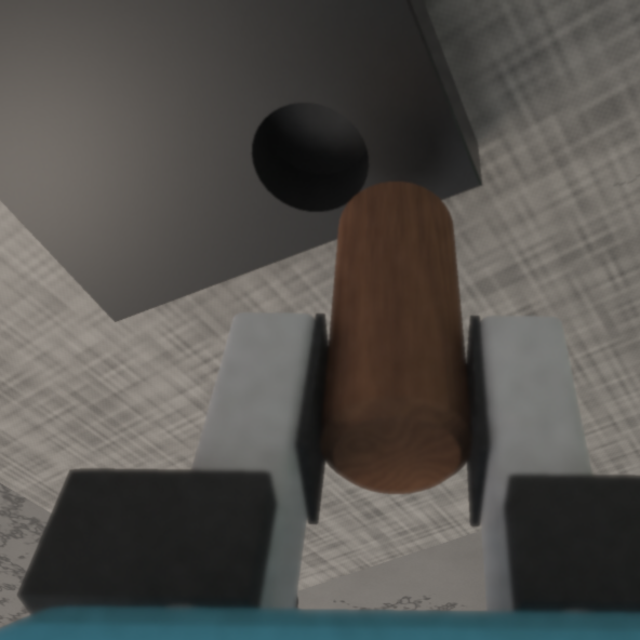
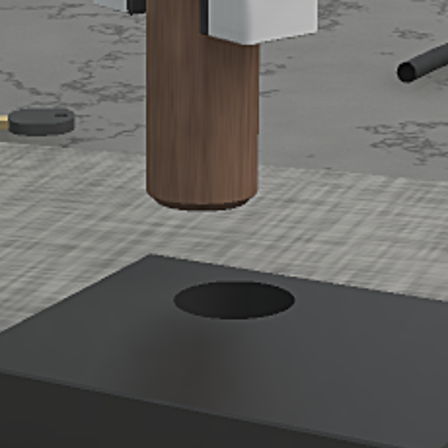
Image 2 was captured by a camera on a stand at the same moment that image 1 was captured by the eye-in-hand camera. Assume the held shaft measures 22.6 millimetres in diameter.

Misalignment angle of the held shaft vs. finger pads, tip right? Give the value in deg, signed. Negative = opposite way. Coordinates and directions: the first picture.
-2
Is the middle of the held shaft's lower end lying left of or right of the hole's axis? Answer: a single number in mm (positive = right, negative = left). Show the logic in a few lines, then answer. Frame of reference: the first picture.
Tip at x=396, y=227, hole at x=310, y=160
Gap along the axis ≈ 15.4 mm
Pushed straight in, it lands at x=398, y=186
Its miss has a component of 90.1 px right
Scale that way ≈ 4.81 px/mm
Offset = 90.1 / 4.81 = 18.7 mm
Final answer: 18.7
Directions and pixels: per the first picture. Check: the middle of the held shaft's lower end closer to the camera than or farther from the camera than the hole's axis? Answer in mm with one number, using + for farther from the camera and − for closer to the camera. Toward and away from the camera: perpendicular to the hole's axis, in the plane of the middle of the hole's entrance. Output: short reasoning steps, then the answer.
The first picture: tip at x=396, y=227, hole at x=310, y=160
The second picture: tip at x=201, y=200, hole at x=234, y=299
Let g be the gap along the axis, d the offset away from the first picture's camera, and s the offset to the right in the first picture
s ≈ 18.7 mm
In the first picture it looks 7.8 mm out along the axis: 0.48 g + 0.87 d - 0.11 s = 7.8
In the second picture it looks 20.2 mm out along the axis: 0.95 g + 0.15 d + 0.28 s = 20.2
Solving: g = 15.3 mm, d = 2.9 mm
Final answer: 2.9
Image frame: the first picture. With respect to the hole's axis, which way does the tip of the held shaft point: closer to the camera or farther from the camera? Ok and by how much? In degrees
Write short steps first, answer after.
If it were straight, the held shaft would be seen about 33° from end-on
It's seen about 34° from end-on
Its rear end leans 34 - 33 = 1° farther from the camera, so its tip points closer to the camera
Final answer: Closer, 1 degree
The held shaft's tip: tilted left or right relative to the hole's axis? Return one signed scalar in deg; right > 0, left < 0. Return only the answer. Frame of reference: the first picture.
-2
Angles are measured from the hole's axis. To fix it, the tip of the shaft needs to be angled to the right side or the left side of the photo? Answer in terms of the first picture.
It needs to be angled to the right side.
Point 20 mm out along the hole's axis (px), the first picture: x=299, y=213
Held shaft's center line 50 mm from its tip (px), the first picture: x=396, y=418
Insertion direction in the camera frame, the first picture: [0.01, -0.73, 0.68]
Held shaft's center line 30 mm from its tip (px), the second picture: x=202, y=52
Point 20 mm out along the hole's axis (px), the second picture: x=234, y=202
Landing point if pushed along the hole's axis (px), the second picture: x=202, y=272
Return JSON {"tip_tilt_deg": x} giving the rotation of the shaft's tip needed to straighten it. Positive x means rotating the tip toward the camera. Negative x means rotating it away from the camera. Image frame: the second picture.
{"tip_tilt_deg": -2}
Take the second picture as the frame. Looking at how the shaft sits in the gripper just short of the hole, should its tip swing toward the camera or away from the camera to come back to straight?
Its tip should swing 2° away from the camera.
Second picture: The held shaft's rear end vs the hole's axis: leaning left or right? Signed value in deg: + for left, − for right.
-1
